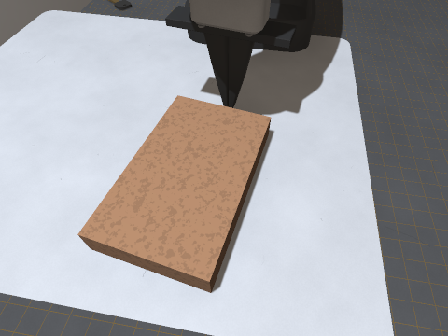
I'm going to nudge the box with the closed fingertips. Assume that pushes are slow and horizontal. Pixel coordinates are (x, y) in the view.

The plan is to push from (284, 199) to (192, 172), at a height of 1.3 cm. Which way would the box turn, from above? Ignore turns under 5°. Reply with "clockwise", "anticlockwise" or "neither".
neither
